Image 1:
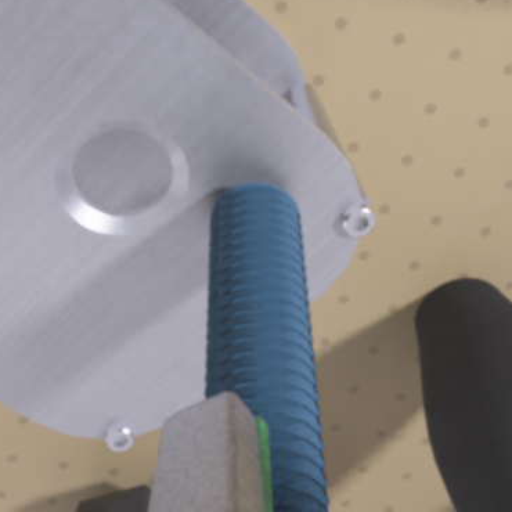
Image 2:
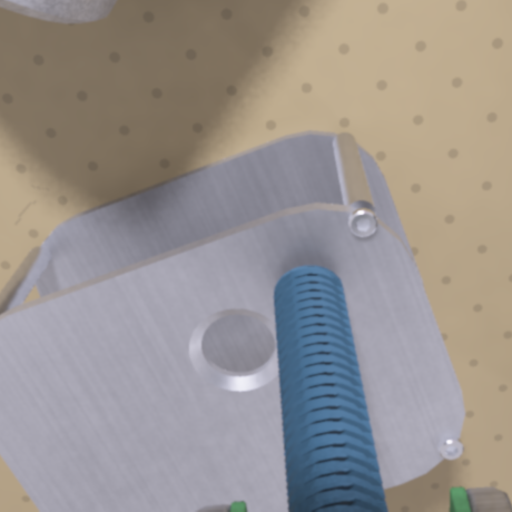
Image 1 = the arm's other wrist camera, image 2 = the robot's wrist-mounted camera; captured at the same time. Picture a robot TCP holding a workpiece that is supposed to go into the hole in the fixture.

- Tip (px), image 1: (255, 215)
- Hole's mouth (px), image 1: (122, 179)
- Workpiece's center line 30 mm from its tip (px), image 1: (261, 404)
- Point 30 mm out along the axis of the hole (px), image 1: (125, 334)
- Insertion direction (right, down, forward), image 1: [-0.11, -0.44, 0.89]
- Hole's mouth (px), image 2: (237, 350)
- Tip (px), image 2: (308, 291)
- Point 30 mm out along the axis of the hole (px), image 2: (223, 480)
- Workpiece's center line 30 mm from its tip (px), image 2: (328, 440)
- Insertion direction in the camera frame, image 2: [-0.01, -0.38, 0.92]
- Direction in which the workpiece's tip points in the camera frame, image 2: [-0.07, -0.52, 0.85]
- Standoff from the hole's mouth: 2 mm
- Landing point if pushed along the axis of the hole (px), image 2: (307, 285)
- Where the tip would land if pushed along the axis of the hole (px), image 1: (252, 207)

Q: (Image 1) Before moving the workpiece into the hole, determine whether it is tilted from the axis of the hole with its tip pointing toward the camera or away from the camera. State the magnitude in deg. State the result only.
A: Toward, 6°

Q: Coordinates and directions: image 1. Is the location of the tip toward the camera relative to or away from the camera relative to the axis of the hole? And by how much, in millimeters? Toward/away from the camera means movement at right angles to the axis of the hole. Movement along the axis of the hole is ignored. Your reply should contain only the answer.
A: Away, 7 mm

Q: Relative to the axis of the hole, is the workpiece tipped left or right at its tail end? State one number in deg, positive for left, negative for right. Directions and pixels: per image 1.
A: 8

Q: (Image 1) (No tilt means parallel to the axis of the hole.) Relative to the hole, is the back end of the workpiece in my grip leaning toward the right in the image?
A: No
